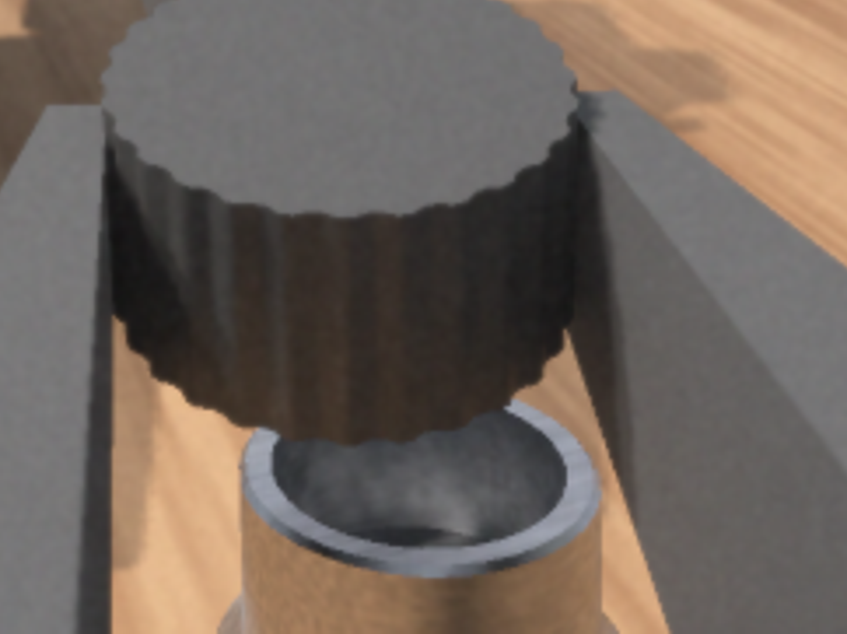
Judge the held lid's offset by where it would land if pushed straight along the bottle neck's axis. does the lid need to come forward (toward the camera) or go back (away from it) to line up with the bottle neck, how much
back, 3.1 mm

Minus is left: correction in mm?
4.8 mm

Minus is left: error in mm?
-4.8 mm

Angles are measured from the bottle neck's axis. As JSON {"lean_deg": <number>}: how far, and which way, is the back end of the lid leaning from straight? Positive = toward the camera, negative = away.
{"lean_deg": 12}

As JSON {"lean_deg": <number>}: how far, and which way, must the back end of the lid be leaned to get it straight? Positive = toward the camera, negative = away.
{"lean_deg": -12}

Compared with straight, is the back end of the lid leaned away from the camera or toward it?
Toward the camera
